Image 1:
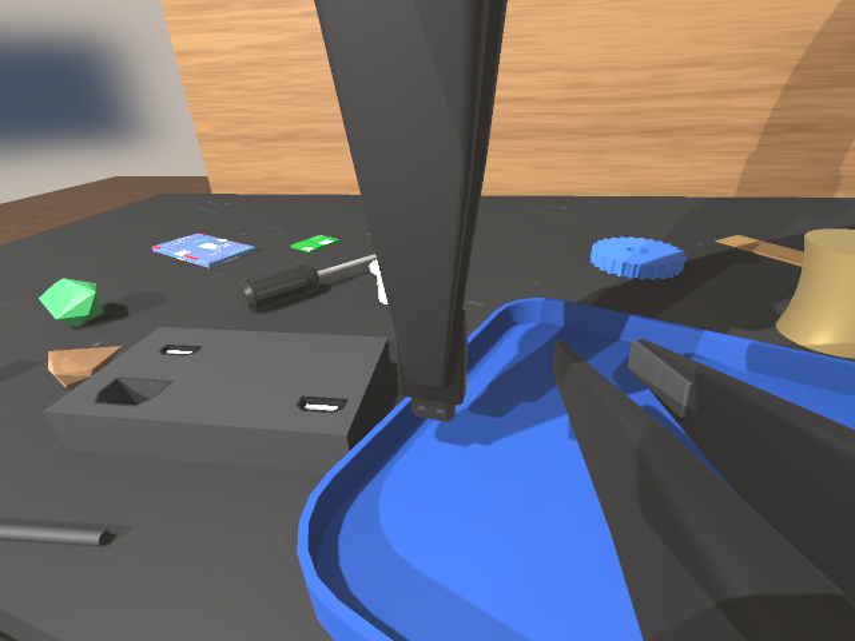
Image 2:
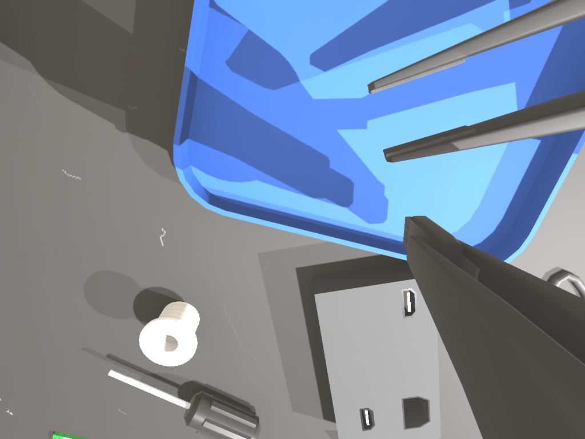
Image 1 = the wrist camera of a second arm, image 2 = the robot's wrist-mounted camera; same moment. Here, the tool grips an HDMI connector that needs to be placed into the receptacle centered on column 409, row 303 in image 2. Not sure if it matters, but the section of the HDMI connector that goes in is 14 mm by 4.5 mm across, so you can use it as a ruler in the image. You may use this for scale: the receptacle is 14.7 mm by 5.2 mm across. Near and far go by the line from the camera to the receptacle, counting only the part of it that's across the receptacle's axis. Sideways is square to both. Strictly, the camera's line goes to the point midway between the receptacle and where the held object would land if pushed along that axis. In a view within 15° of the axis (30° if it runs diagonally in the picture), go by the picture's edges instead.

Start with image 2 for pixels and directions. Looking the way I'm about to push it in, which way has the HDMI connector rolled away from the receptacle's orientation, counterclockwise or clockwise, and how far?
Clockwise, 8°.
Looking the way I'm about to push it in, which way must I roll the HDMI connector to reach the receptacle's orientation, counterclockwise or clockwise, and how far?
Counterclockwise, 8°.
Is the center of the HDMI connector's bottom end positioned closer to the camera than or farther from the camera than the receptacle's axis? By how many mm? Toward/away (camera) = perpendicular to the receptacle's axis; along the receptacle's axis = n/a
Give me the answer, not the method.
closer, 33.1 mm
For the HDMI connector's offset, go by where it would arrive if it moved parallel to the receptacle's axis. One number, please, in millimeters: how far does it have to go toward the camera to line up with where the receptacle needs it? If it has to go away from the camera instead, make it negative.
-33.1 mm
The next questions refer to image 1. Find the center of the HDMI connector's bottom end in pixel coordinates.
[432, 415]
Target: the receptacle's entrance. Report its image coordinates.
[321, 404]
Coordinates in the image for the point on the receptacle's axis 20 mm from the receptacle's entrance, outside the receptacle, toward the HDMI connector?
[311, 355]
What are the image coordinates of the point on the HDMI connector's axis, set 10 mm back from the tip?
[432, 391]
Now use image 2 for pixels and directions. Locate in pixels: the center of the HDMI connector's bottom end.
[408, 231]
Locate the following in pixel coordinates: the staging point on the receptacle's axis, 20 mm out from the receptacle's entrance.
[425, 329]
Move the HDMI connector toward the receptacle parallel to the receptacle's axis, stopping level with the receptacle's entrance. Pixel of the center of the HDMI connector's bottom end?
[408, 230]
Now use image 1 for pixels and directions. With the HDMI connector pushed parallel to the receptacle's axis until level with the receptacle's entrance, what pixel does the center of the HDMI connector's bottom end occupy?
[432, 415]
